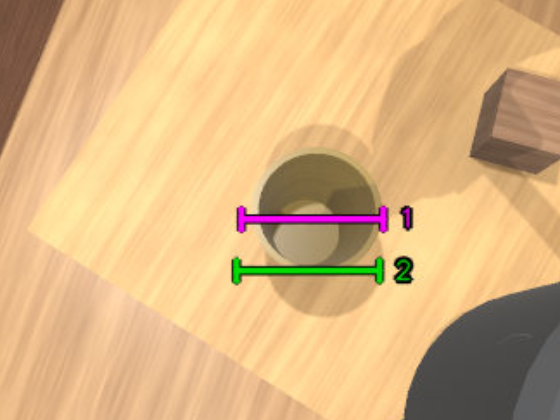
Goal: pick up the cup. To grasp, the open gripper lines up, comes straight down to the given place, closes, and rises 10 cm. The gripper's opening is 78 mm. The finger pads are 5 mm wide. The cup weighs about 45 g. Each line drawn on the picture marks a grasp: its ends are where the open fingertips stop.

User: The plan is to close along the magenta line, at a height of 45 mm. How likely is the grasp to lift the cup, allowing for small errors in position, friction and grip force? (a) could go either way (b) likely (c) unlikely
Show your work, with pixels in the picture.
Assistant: Open fingertips: [241, 219] and [383, 219]
Way in: clear.
The fingers overlap it by 27 mm from their tips.
Width at the pads: 66 mm
Once gripped, the pads press on it head-on.
Weight: about 45 g
Center of mass: [310, 223], 1 mm horizontally from the middle of where it's gripped
The pads can hold that.
Answer: b
